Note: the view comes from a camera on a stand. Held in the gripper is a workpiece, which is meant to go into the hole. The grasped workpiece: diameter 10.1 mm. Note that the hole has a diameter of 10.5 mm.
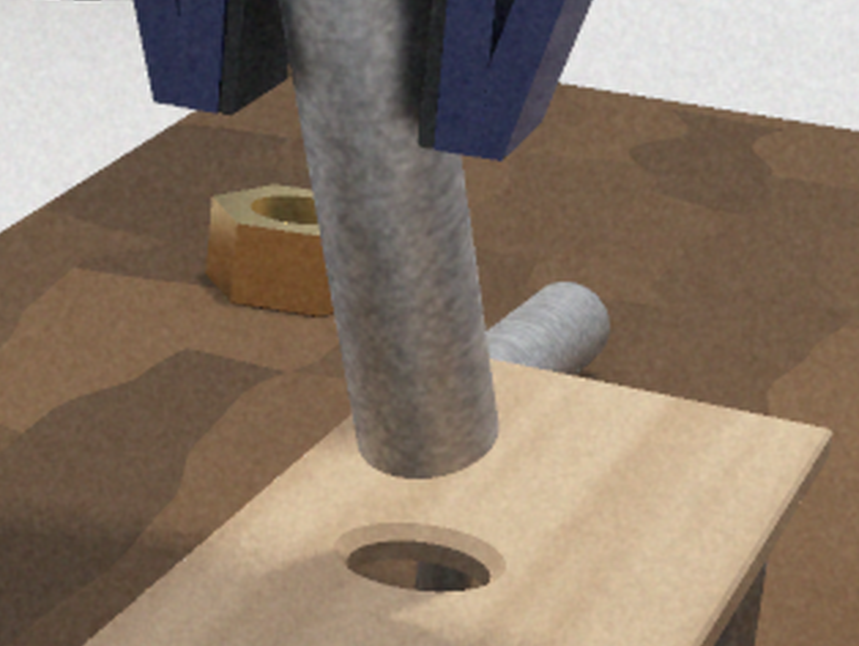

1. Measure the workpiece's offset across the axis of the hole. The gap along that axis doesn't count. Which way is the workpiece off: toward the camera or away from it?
Toward the camera, 1.7 mm.

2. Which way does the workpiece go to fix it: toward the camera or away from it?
Away from the camera, 1.7 mm.

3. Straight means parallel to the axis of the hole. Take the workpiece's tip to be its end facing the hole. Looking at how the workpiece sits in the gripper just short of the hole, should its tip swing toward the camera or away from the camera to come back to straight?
Its tip should swing 18° toward the camera.

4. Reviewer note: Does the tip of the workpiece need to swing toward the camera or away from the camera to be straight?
The tip needs to swing 18° toward the camera.

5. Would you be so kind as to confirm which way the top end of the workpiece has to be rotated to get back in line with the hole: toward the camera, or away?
Away

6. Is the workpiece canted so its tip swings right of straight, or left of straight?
Right

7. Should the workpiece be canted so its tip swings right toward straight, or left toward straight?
Left

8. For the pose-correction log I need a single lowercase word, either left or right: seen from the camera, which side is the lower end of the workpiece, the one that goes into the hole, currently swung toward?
right
